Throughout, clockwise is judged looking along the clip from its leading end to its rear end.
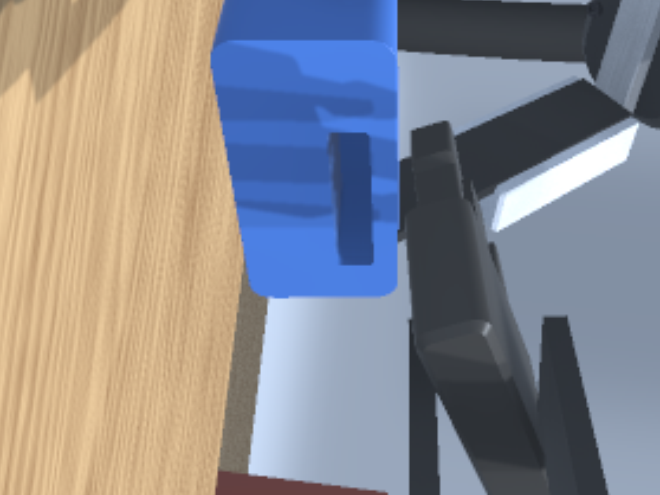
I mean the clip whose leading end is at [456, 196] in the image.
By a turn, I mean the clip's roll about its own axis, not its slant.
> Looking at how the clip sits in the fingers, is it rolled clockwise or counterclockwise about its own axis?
Clockwise
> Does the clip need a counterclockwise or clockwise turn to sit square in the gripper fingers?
Counterclockwise
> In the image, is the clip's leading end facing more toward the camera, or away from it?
Away
